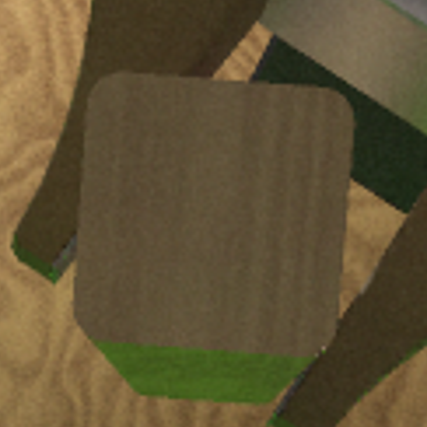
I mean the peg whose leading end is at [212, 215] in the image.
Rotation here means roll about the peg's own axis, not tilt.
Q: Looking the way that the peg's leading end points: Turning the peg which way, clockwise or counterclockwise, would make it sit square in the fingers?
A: Counterclockwise

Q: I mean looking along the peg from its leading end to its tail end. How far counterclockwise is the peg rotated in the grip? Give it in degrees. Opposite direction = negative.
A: +28.8

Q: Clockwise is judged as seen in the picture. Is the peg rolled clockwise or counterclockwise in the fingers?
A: Counterclockwise
